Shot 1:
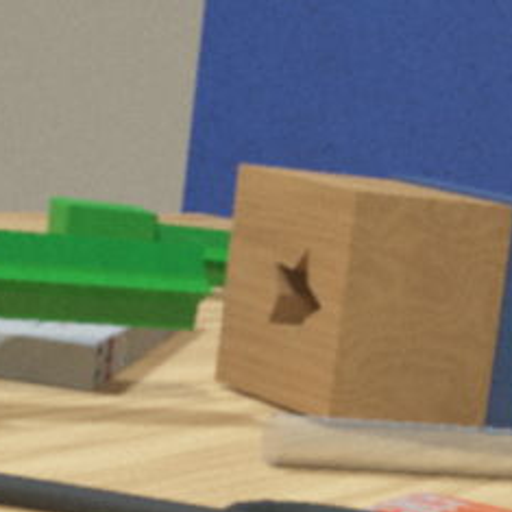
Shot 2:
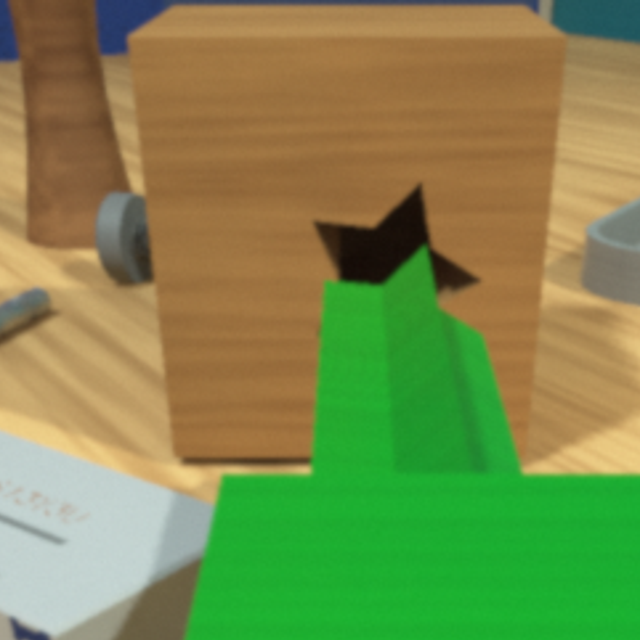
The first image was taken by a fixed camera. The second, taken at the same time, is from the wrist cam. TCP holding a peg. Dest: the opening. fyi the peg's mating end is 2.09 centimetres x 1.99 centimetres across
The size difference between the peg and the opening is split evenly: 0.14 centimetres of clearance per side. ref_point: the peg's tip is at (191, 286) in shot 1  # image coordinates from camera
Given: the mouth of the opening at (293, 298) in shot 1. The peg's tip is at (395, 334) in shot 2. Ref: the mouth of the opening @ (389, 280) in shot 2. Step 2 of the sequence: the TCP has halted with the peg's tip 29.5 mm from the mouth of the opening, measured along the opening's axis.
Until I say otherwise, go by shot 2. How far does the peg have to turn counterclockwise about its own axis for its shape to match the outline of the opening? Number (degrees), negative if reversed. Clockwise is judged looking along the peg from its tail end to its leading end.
0.0
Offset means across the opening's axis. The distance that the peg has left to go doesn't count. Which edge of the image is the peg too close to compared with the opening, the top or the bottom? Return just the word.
top
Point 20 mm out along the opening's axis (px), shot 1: (224, 293)
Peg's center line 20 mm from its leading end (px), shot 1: (118, 281)
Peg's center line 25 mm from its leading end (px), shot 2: (402, 406)
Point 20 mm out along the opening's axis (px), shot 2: (392, 322)
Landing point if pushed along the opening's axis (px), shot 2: (390, 271)
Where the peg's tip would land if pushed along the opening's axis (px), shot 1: (294, 293)
